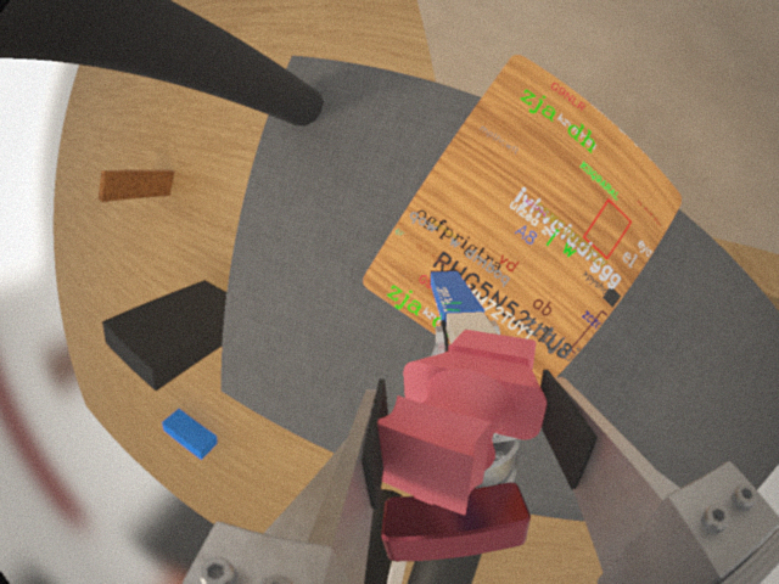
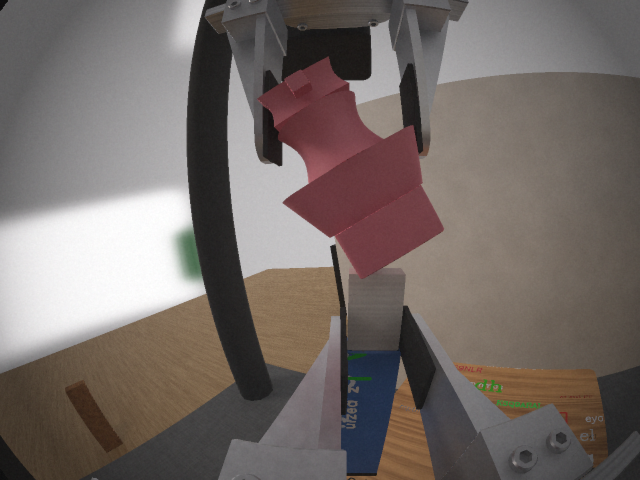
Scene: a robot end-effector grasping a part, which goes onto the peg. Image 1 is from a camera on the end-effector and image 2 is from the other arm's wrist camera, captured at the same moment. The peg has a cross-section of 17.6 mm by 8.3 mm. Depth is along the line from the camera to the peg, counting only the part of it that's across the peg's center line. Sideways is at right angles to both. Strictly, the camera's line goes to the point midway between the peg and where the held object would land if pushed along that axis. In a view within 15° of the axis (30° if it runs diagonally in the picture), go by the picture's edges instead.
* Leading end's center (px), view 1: [497, 356]
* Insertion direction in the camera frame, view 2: [0.00, 0.99, 0.14]
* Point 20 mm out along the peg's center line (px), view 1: [489, 373]
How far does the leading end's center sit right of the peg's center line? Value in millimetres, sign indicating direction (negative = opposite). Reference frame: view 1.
+5.3
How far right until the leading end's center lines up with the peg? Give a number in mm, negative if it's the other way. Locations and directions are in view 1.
-5.3
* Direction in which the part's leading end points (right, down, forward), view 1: [0.53, -0.27, 0.80]
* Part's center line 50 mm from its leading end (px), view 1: [439, 444]
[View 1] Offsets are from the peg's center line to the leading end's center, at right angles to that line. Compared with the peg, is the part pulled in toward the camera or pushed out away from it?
Pushed out
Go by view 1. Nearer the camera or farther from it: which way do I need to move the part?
Nearer the camera.
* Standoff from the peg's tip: 7.3 mm
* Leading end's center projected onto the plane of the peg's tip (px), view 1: [492, 348]
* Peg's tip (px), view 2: [376, 271]
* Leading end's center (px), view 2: [398, 249]
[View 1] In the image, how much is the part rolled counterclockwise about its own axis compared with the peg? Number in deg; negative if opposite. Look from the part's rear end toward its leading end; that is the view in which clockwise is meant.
+1
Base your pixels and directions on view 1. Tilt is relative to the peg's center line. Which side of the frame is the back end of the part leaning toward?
Left
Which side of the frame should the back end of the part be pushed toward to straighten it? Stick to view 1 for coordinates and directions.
Right
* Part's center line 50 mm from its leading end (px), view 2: [315, 114]
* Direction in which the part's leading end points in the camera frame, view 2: [0.52, 0.85, 0.08]
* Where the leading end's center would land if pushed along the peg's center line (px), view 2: [397, 272]
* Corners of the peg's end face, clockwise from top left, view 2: [349, 267], [401, 268], [405, 274], [348, 274]
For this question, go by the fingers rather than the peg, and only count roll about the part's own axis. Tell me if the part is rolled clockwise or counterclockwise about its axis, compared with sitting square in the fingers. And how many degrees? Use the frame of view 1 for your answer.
0°
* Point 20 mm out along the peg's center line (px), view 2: [378, 207]
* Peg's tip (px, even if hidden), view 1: [476, 346]
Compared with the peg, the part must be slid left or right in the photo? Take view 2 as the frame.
Left
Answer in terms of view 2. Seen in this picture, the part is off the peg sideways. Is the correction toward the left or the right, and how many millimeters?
Toward the left, 6.6 mm
